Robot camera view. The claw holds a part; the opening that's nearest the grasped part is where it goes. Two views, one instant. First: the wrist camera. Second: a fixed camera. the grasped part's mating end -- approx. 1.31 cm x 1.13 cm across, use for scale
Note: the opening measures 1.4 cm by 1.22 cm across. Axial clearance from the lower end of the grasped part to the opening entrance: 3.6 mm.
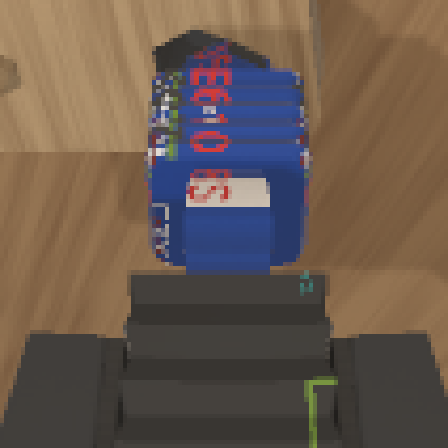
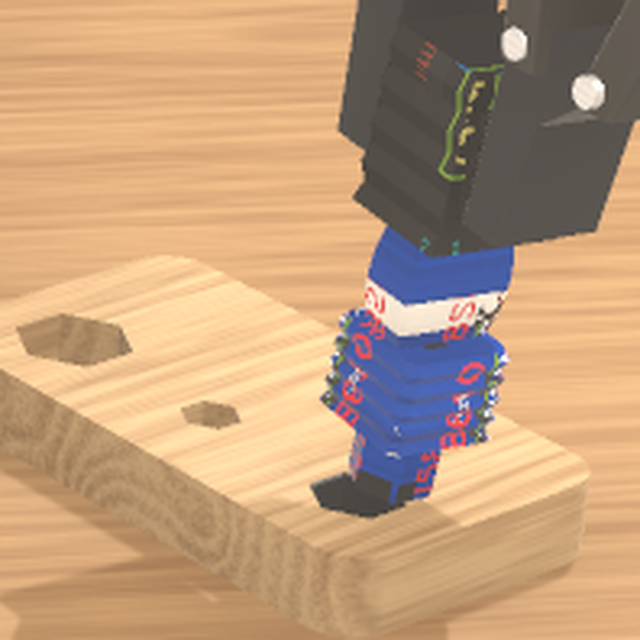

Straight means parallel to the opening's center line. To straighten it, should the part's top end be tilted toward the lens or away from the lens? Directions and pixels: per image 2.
Away from the lens, 2 degrees.

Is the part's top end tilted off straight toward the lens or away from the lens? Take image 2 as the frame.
Toward the lens, 2 degrees.

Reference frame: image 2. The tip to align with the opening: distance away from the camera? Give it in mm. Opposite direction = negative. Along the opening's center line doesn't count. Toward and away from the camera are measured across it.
1.6

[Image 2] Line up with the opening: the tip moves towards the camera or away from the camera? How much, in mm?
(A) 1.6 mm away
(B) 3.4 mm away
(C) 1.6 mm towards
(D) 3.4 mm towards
A

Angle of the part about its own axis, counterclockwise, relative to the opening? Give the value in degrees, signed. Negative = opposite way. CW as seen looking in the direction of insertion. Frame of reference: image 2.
-8

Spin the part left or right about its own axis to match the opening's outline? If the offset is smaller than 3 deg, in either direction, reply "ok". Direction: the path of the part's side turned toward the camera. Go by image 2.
right

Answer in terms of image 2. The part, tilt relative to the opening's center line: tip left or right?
left

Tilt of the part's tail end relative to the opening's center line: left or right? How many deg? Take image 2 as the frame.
right, 7 deg
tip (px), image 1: (228, 76)
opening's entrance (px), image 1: (202, 68)
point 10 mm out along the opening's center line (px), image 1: (193, 118)
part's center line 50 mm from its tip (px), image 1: (228, 385)
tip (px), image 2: (388, 482)
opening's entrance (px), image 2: (357, 495)
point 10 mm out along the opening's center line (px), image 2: (363, 435)
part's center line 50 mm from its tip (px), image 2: (461, 186)
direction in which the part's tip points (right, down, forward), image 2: [-0.10, 0.89, 0.45]
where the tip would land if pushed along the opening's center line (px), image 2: (385, 503)
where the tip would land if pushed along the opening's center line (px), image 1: (230, 58)

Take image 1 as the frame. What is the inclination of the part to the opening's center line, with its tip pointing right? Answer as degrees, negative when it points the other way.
-5

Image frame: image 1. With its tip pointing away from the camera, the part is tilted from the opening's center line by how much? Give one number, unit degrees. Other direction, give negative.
5
